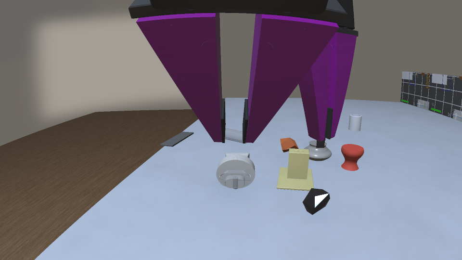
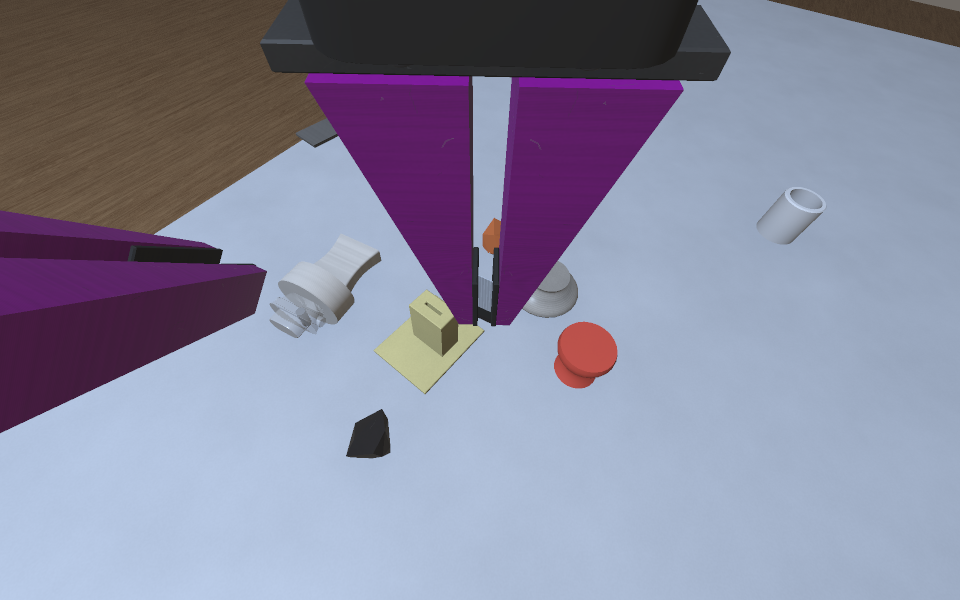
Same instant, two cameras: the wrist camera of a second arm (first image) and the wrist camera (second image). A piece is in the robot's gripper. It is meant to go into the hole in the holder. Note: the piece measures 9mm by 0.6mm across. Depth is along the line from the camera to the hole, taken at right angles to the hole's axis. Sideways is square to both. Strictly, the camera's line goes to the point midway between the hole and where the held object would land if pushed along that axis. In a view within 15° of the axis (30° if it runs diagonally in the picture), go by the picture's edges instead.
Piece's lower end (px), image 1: [320, 147]
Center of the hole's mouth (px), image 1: [299, 150]
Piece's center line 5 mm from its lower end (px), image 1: [320, 143]
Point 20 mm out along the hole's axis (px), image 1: [300, 131]
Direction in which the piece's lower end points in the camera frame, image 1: [0.06, 0.95, 0.31]
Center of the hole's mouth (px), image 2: [433, 308]
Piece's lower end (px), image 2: [484, 320]
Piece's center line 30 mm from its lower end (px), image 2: [486, 283]
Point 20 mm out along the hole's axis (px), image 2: [431, 282]
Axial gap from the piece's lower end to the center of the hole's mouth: 1 mm
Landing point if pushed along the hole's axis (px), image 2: [484, 321]
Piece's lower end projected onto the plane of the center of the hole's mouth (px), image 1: [320, 148]
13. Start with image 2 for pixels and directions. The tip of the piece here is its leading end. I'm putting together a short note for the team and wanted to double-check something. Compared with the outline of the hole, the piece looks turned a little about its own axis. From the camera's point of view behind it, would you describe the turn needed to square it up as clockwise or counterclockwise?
Clockwise
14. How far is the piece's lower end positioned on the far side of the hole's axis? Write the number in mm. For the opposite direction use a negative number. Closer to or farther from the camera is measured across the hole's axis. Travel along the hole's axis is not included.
-6
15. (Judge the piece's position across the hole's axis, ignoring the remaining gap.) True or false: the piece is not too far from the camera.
True
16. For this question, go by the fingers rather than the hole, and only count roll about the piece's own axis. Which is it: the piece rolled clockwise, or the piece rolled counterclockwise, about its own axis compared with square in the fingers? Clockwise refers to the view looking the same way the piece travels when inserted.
Clockwise
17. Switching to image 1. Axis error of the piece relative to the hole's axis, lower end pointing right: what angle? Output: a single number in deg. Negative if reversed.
0
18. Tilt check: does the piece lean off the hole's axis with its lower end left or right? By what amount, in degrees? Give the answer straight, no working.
0 deg
